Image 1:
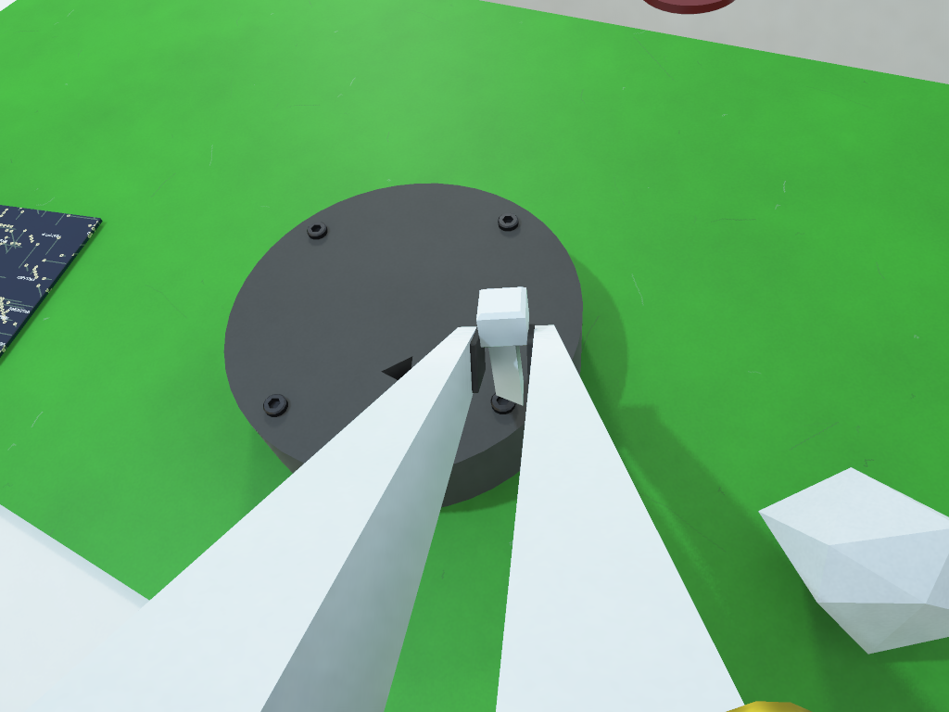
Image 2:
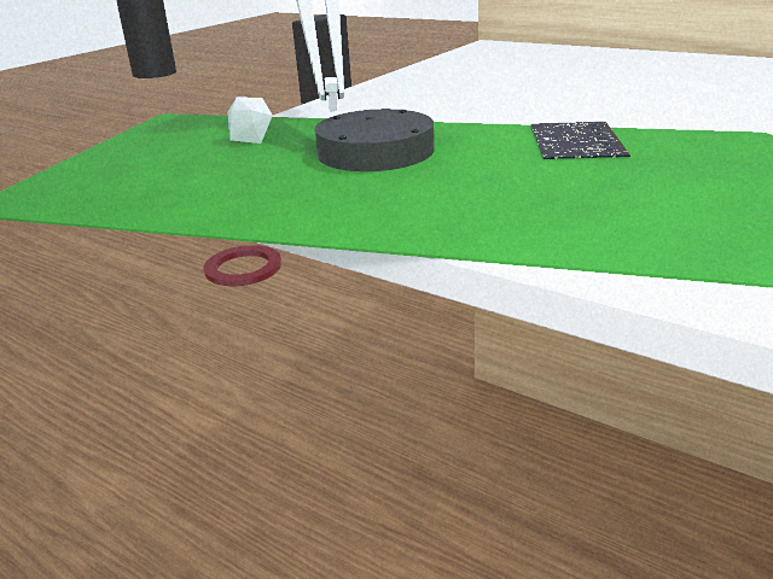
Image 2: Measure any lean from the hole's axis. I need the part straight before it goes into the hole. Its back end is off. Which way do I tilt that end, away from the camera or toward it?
Away from the camera.
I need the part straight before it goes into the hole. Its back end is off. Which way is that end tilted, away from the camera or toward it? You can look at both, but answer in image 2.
Toward the camera.
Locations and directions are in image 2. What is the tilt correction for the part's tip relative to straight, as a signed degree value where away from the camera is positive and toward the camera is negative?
-13.6°
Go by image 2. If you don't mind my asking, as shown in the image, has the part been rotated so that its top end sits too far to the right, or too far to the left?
Its top end sits 3.1° too far to the right.
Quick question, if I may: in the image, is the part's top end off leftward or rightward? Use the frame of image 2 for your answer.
It is off 3.1° rightward.
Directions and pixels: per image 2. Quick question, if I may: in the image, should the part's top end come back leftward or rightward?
It should come back 3.1° leftward.
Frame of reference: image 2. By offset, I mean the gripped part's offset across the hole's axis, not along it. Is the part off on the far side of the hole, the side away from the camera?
Yes
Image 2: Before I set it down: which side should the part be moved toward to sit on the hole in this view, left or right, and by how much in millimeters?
Right, 31.4 millimeters
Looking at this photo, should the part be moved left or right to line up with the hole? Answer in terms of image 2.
It should be moved right.
